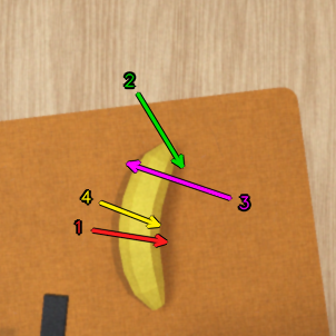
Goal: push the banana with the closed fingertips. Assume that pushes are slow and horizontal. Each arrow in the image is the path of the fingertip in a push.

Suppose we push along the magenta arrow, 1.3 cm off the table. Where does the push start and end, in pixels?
From [229, 198] to [128, 163]

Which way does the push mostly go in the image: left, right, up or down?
left

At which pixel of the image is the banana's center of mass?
[145, 224]

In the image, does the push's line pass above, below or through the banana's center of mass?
Above it

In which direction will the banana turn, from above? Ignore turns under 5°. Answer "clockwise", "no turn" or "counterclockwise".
counterclockwise
